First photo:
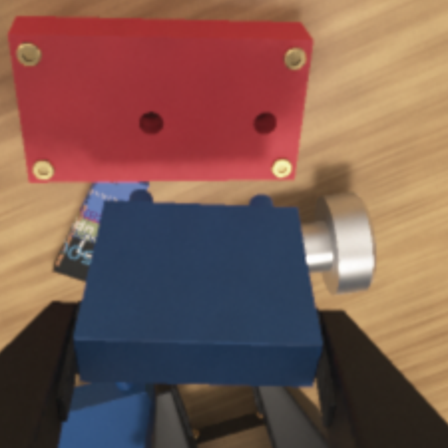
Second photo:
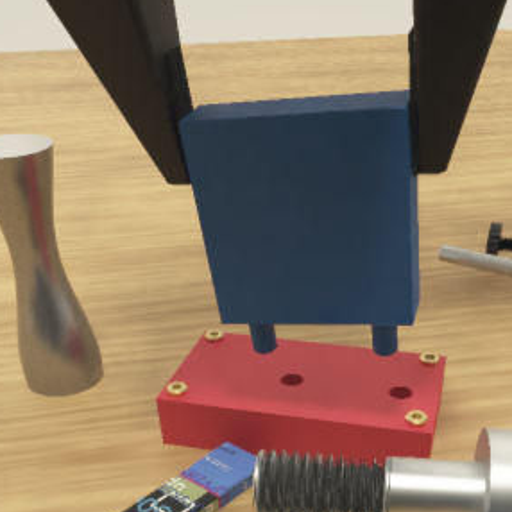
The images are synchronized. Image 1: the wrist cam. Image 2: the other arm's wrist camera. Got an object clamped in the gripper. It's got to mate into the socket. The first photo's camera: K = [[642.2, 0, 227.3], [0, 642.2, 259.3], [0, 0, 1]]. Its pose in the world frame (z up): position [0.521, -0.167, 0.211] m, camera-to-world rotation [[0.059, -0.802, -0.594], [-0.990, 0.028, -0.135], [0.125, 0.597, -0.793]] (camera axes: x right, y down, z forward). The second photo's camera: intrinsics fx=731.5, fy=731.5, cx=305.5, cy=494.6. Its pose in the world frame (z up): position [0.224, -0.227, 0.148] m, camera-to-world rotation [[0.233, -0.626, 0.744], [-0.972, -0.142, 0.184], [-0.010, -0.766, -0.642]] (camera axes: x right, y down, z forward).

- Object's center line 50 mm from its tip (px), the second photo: [304, 179]
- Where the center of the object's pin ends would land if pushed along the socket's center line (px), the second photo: [323, 410]
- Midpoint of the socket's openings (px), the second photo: [345, 386]
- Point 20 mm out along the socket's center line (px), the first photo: [215, 152]
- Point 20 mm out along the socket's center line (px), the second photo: [347, 331]
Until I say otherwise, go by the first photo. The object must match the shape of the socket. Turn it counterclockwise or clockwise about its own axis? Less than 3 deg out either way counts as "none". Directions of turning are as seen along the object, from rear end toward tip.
none
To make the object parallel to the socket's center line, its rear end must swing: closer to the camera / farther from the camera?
Closer
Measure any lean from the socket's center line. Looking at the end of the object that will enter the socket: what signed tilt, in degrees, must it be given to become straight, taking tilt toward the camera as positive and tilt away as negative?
-2°
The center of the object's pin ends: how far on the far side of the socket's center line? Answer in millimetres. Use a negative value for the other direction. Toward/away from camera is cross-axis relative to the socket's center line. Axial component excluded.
15
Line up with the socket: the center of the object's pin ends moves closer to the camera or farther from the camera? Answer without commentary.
Closer
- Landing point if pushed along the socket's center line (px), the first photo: [195, 166]
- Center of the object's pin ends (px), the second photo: [324, 349]
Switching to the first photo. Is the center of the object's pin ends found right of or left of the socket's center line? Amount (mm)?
Left, 7 mm
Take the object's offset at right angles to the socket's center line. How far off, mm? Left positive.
7 mm
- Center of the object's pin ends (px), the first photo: [201, 200]
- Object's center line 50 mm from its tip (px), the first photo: [199, 312]
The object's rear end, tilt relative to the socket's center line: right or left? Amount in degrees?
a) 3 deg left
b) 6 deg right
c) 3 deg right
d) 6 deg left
d
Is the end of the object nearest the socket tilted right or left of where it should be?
right
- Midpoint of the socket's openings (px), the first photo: [209, 123]
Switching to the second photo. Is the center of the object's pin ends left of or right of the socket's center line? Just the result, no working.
Left
